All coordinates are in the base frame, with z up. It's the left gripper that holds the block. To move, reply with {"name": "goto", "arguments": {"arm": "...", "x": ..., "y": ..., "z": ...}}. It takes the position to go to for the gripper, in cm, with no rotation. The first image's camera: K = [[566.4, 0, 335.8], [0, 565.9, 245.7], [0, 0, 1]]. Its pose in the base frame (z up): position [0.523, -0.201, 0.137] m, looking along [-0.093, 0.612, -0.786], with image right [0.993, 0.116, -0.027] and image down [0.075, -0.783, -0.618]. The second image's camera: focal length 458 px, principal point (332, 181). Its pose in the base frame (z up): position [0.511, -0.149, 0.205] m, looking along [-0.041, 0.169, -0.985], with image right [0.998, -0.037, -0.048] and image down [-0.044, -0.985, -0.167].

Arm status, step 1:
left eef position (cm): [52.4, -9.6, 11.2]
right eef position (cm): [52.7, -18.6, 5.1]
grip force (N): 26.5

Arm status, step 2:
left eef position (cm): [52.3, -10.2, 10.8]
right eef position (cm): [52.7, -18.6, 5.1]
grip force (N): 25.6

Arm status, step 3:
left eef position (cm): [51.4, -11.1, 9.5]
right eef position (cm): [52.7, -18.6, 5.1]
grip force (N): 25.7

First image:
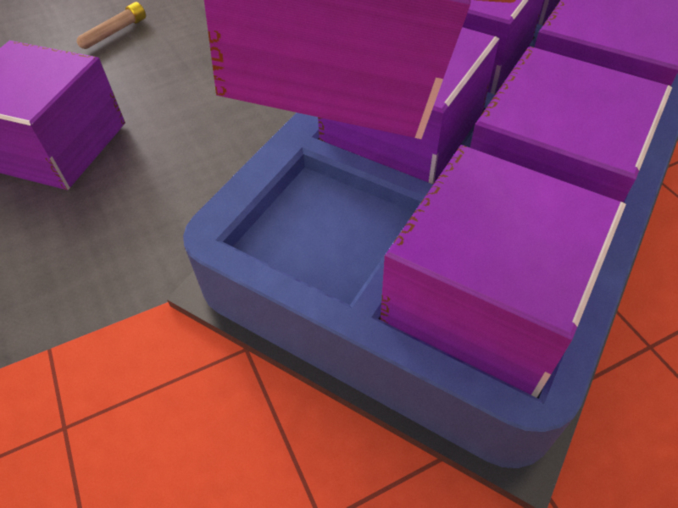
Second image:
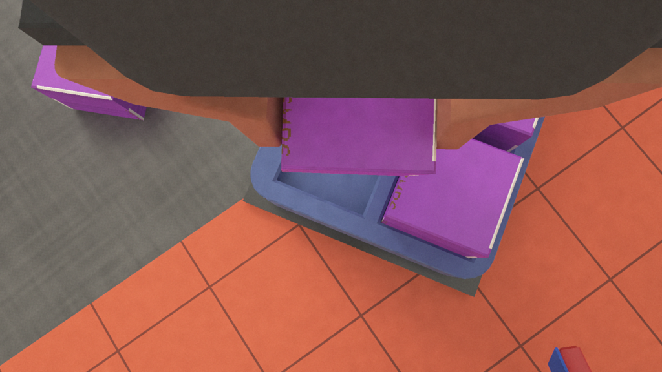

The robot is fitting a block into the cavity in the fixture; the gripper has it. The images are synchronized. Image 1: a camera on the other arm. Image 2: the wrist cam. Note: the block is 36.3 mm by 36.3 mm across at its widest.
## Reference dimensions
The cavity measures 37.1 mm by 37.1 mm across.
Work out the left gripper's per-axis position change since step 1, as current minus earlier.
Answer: [-1.0, -1.5, -1.7]
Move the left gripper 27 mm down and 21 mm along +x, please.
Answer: {"name": "goto", "arguments": {"arm": "left", "x": 53.5, "y": -11.1, "z": 6.8}}
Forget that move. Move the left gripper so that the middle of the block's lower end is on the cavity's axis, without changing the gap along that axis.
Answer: {"name": "goto", "arguments": {"arm": "left", "x": 50.9, "y": -11.2, "z": 9.5}}
